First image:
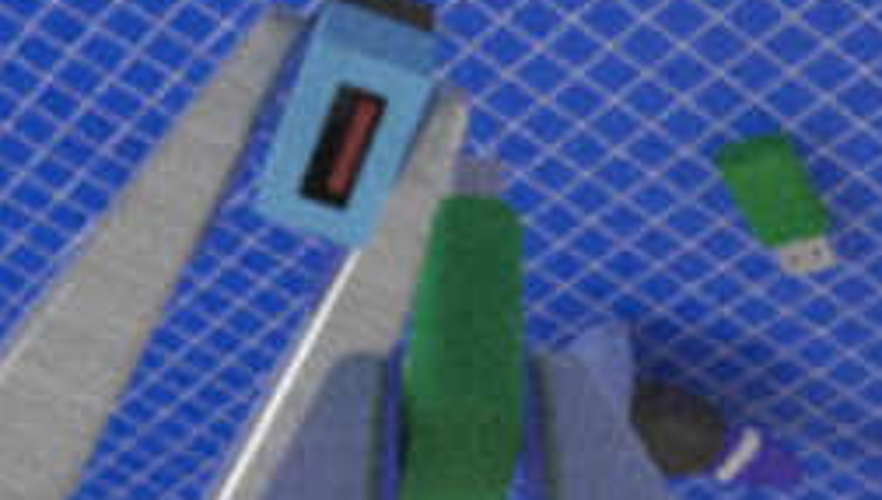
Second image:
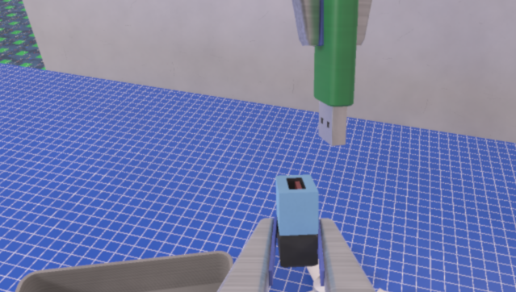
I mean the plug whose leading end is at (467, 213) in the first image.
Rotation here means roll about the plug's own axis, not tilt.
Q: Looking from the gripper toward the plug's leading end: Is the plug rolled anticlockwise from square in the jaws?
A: No
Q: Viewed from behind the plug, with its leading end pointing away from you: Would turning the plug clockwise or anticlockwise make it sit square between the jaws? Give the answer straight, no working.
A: Anticlockwise
